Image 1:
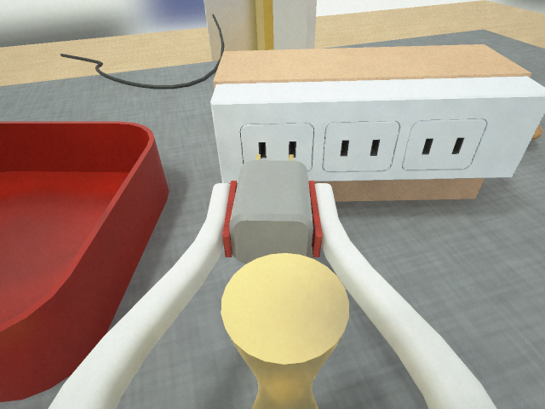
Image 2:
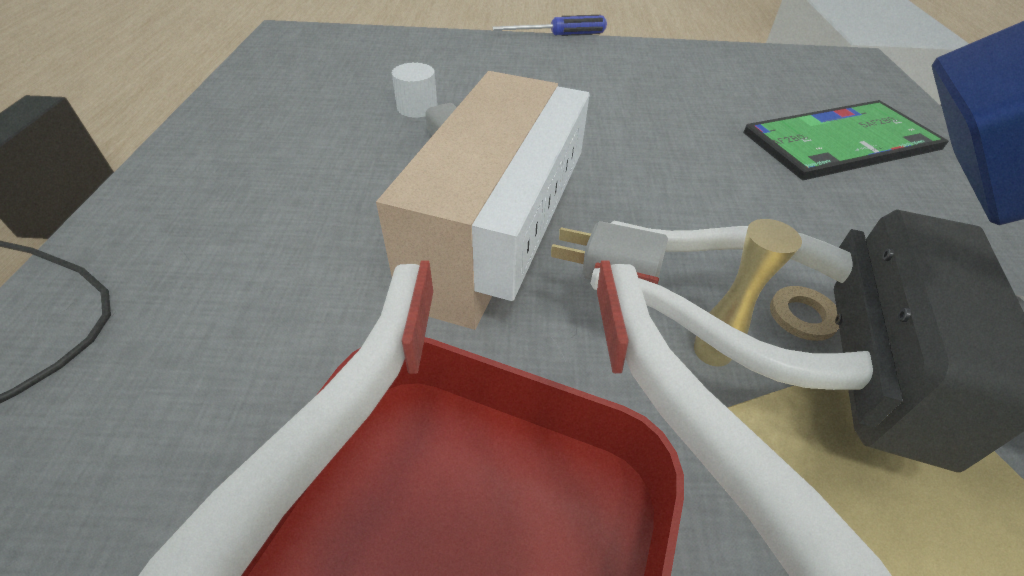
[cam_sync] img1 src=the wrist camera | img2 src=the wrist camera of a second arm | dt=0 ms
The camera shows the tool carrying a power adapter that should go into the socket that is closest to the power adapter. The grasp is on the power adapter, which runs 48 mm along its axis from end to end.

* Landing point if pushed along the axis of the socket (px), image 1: (274, 146)
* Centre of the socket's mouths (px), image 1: (277, 150)
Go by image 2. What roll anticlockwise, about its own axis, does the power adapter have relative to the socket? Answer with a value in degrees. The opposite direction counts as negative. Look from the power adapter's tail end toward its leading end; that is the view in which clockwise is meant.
-1
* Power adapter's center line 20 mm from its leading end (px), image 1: (273, 189)
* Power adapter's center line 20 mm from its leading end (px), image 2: (598, 251)
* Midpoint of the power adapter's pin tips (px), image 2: (555, 241)
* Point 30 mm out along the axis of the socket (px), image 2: (596, 253)
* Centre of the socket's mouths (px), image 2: (532, 237)
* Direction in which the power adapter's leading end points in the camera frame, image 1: [0.03, -0.60, 0.80]
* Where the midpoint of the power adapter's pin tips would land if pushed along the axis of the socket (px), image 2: (531, 236)
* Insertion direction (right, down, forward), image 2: [-0.95, -0.25, 0.19]
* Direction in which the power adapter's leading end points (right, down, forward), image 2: [-0.94, -0.24, 0.25]
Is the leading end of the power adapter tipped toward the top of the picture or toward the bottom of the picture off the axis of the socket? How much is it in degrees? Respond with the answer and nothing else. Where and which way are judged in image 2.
1 degree down
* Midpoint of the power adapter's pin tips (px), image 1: (274, 160)
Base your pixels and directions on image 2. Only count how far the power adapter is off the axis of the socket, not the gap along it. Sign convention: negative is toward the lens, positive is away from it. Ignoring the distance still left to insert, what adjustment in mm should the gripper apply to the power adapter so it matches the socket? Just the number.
2
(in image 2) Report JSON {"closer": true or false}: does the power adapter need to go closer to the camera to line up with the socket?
{"closer": false}
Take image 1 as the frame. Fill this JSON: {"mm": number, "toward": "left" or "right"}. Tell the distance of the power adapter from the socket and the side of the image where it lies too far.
{"mm": 1, "toward": "left"}
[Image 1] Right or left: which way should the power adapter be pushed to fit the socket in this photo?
It should be pushed to the right.
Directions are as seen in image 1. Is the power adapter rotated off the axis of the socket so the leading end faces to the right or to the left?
Right
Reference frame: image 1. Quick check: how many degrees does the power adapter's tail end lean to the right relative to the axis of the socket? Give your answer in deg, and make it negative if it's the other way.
-2
